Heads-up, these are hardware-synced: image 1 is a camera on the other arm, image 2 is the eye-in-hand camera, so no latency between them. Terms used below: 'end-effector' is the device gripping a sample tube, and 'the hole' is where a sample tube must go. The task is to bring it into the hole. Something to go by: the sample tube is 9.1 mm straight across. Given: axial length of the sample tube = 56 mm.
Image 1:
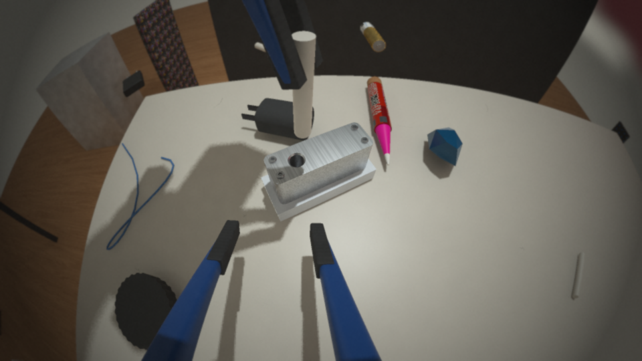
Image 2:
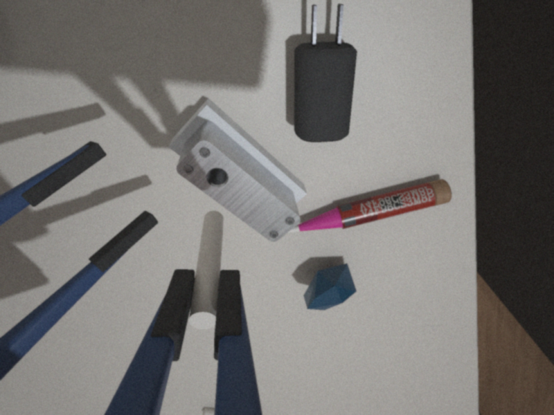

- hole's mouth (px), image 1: [296, 160]
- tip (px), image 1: [302, 132]
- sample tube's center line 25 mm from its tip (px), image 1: [302, 96]
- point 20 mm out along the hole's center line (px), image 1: [294, 139]
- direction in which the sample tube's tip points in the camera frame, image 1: [-0.06, 0.49, 0.87]
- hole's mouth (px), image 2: [217, 177]
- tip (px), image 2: [214, 217]
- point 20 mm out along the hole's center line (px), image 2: [215, 197]
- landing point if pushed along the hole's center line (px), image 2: [217, 187]
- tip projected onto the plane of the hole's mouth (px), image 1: [304, 162]
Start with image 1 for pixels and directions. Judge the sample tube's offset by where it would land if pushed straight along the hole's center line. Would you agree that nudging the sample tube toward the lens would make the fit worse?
Yes
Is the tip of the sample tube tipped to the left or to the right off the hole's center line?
left
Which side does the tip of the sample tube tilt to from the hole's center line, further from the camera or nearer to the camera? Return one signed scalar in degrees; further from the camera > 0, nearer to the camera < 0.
1
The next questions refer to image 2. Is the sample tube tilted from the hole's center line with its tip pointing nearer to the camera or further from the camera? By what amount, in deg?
nearer, 3°
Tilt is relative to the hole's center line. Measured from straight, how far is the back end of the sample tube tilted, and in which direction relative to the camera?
3°, away from the camera
